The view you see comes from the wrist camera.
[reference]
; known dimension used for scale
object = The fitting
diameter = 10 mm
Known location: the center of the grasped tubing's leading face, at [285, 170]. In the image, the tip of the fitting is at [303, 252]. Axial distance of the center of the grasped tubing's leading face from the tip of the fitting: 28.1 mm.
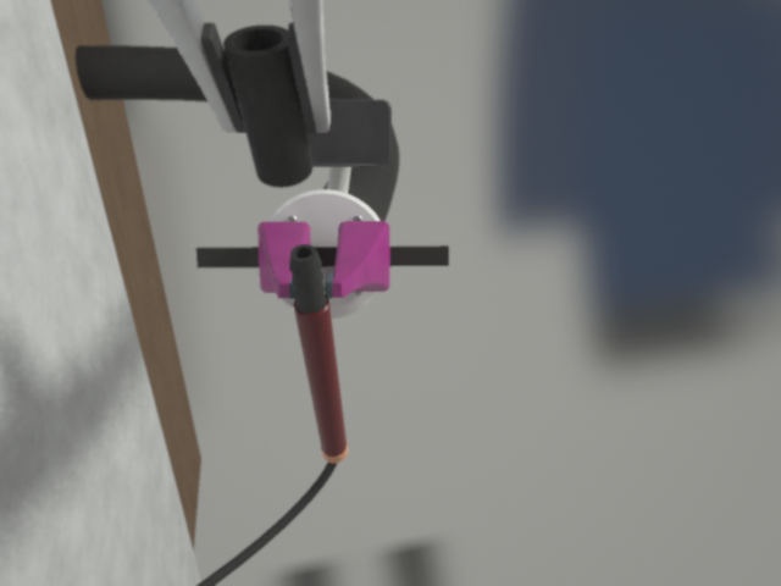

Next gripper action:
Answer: Swing the grasped tubing's tail end 3° farther from the camera, pivoting on its leading end. Shift the grasped tubing 1.4 mm right and 1.2 mm closer to the camera. Then guide it straight on.

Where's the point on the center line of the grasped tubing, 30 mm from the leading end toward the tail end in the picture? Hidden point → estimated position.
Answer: [262, 58]

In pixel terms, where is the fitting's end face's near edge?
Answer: [304, 261]

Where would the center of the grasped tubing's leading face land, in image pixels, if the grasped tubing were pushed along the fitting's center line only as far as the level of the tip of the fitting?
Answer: [298, 250]
